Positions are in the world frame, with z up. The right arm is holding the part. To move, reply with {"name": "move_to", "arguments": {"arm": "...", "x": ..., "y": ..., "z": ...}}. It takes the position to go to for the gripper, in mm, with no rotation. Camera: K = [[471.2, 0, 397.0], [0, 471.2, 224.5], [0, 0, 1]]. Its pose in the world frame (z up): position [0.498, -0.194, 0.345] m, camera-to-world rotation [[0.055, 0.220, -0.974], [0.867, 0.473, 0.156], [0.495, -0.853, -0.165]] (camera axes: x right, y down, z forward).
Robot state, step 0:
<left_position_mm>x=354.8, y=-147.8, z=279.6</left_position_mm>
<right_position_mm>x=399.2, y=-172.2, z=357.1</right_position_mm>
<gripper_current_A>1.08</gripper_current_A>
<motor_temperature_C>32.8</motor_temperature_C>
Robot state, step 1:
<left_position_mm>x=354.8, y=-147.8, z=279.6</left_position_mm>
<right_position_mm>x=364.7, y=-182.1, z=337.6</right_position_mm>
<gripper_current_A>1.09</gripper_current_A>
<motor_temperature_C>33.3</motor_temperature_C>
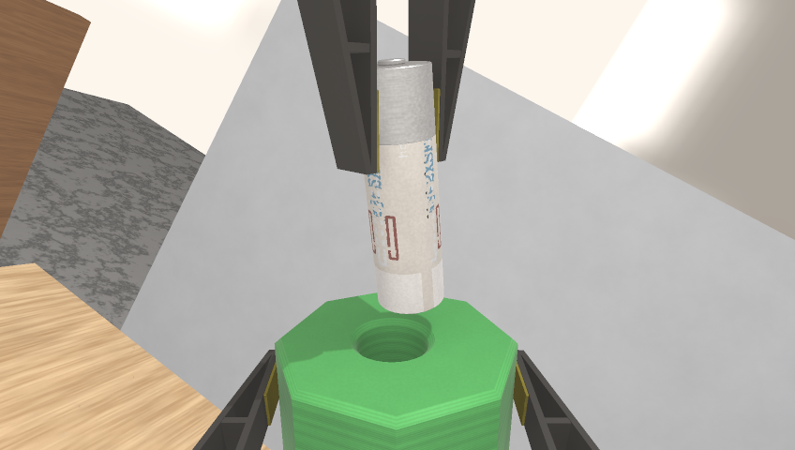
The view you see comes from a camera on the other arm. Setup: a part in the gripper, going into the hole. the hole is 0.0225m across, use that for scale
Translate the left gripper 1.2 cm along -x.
{"name": "move_to", "arguments": {"arm": "left", "x": 342.8, "y": -147.8, "z": 279.6}}
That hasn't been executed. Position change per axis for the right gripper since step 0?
x=-34.5, y=-9.9, z=-19.5
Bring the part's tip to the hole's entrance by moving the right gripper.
{"name": "move_to", "arguments": {"arm": "right", "x": 370.5, "y": -182.0, "z": 324.7}}
